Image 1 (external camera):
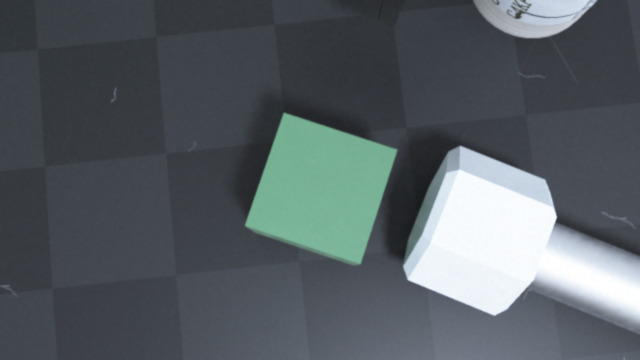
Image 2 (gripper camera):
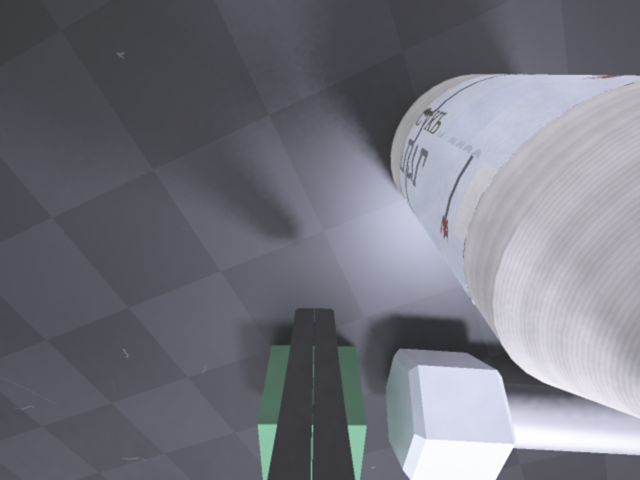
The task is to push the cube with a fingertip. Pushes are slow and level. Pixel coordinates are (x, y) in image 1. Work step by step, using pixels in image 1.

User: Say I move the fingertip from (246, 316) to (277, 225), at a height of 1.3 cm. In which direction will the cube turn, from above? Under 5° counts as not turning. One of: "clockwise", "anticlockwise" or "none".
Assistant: Center of mass: (321, 194)
Looking along the push, its line passes 1.1 cm left of the center of mass.
Pushing on the left turns it clockwise.
Answer: clockwise
